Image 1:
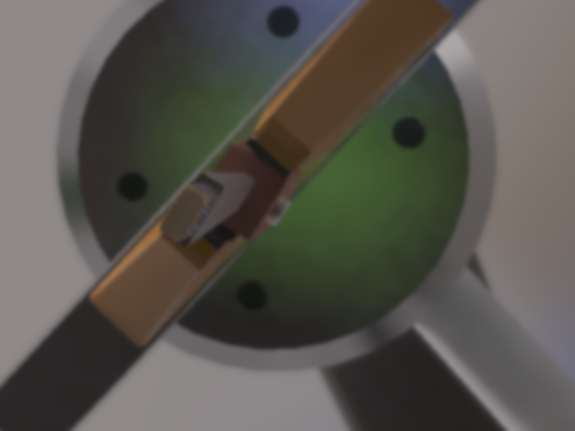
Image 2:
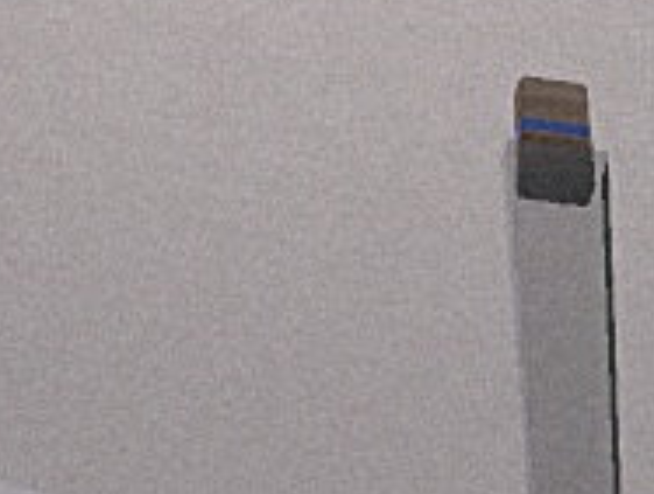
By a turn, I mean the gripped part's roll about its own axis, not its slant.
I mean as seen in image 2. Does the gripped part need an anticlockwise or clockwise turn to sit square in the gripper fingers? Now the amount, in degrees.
10° anticlockwise
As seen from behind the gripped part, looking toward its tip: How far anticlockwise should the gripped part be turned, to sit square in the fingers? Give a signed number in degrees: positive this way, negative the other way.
+10
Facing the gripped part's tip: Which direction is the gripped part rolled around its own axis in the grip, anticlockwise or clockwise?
anticlockwise
